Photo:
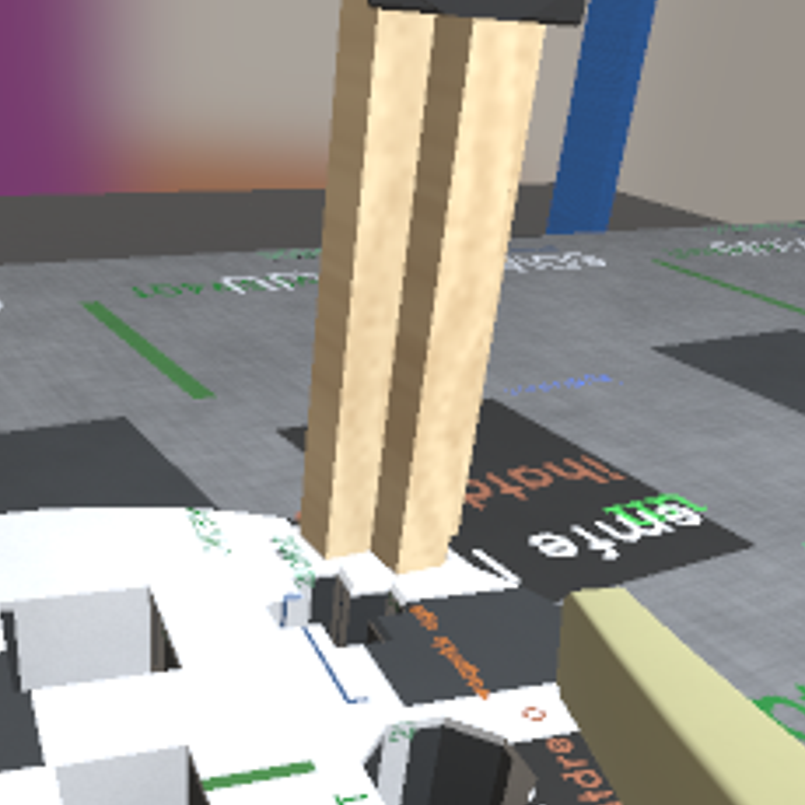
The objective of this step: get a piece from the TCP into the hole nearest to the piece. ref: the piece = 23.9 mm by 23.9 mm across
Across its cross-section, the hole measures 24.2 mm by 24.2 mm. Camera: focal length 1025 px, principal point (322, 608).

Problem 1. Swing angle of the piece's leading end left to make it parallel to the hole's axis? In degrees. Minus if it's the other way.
-0.1

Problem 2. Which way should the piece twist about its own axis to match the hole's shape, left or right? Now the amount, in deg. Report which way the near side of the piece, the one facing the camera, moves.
8.6° left

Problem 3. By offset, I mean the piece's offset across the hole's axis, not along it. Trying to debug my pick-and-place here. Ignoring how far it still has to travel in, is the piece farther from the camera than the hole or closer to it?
Closer

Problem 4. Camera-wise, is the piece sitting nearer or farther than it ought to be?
nearer

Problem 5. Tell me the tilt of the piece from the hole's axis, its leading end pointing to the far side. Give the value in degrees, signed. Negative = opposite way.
0.2

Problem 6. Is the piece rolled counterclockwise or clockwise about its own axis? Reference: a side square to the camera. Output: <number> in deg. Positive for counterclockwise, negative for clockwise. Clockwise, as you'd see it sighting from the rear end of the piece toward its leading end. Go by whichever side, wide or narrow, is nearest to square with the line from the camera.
34.5

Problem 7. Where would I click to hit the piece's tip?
(379, 533)

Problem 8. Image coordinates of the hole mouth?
(337, 604)

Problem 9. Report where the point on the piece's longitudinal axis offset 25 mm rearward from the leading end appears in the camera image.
(398, 380)

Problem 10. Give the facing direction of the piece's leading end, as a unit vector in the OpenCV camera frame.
[-0.08, 0.84, 0.53]

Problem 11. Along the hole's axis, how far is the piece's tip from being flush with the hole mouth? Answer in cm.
2.20 cm

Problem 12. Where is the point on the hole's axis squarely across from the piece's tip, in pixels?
(348, 492)

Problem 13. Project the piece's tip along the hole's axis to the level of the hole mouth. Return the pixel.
(364, 650)
